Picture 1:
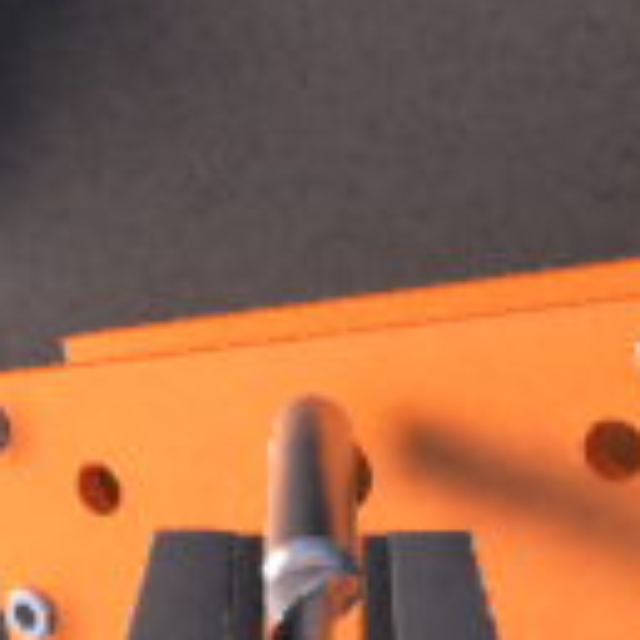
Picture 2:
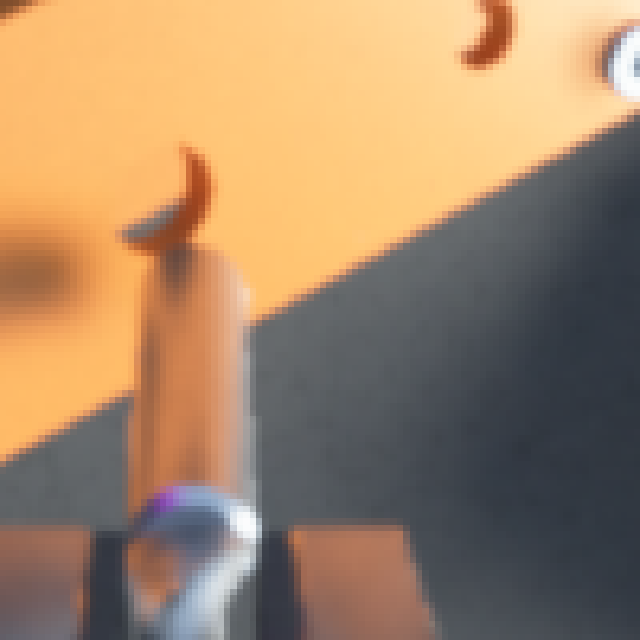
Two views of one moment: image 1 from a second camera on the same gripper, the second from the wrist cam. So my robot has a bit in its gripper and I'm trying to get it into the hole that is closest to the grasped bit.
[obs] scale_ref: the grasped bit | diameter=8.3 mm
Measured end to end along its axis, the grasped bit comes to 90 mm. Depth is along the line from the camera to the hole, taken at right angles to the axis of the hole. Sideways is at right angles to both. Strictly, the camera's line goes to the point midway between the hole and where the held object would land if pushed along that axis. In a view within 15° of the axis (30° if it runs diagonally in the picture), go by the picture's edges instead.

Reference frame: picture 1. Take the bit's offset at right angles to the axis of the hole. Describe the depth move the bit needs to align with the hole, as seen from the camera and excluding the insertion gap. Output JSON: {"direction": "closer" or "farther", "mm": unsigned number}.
{"direction": "farther", "mm": 3}
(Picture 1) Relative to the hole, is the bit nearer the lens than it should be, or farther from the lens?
Nearer
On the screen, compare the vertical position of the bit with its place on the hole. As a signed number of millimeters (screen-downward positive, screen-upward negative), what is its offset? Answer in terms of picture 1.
-5 mm
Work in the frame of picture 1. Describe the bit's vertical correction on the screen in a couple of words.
Move it down
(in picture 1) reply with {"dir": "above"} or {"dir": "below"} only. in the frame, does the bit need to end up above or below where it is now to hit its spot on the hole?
{"dir": "below"}
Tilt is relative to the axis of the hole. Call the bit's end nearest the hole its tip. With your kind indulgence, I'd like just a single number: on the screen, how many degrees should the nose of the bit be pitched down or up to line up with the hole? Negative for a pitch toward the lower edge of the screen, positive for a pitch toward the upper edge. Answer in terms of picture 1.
-17.3°
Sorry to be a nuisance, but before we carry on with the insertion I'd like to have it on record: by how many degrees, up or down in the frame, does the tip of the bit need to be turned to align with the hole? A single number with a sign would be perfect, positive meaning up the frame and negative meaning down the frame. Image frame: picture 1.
-17.3°
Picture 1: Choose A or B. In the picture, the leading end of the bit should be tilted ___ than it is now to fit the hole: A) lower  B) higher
A
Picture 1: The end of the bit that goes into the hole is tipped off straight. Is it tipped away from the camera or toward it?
away
